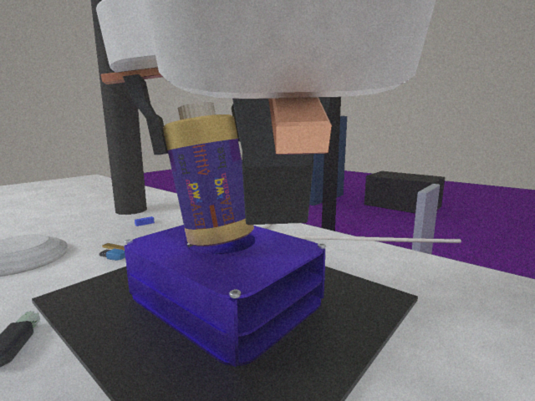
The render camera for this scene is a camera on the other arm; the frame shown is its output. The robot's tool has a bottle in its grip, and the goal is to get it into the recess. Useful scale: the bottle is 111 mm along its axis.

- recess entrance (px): (221, 239)
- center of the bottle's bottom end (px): (221, 235)
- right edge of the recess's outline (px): (255, 237)
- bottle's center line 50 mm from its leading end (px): (210, 179)
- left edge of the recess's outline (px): (187, 241)
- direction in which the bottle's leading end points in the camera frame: [0.17, 0.97, 0.16]
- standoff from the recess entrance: 7 mm
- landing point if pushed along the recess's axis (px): (221, 243)
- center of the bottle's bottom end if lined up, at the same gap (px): (221, 231)
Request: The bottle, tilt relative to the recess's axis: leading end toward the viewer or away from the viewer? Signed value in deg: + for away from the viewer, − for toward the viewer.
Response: -5.4
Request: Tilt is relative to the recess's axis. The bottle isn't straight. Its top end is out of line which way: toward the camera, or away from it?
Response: away
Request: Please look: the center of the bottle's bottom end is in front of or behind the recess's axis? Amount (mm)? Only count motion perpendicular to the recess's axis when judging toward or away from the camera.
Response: Unclear from this view: somewhere between 18 mm in front and 7 mm in front. A closer look or another angle would help.
